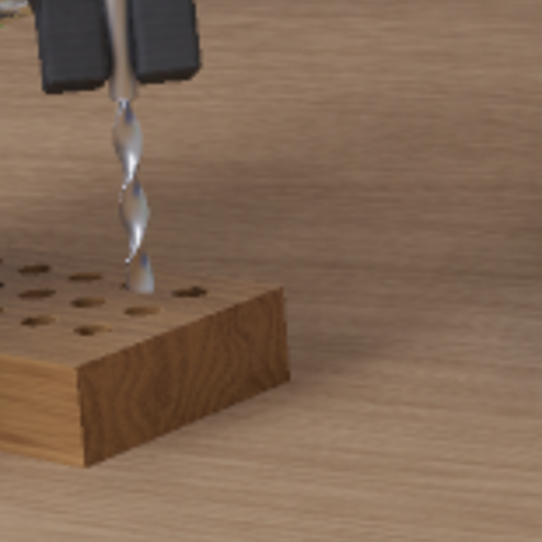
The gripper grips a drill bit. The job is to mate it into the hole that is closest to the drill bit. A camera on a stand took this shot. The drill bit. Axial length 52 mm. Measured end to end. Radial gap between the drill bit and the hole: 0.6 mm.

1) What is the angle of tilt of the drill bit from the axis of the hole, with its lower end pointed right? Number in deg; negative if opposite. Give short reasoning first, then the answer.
Lower end at [140, 290]
30 mm back along its center line: [123, 91]
If it were straight, that would be at [123, 91]
The difference has a component of 0.0 px right
At about 6.91 px/mm, that's 0.0 / 6.91 = 0.0 mm
Its tail end leans asin(0.0 / 30) = 0° that way
Final answer: 0
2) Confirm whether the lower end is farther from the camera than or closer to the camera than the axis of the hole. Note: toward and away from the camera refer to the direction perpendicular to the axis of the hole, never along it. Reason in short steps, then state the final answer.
Lower end at [140, 290], hole at [143, 310]
Gap along the axis ≈ 2.2 mm
Pushed straight in, it lands at [141, 305]
Its miss has a component of 5.4 px farther from the camera
Scale that way ≈ 1.79 px/mm
Offset = 5.4 / 1.79 = 3.0 mm
Final answer: farther
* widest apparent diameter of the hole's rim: 36 px
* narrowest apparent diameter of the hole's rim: 10 px
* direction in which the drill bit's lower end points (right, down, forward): [0.08, 0.97, 0.25]
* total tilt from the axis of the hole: 0°
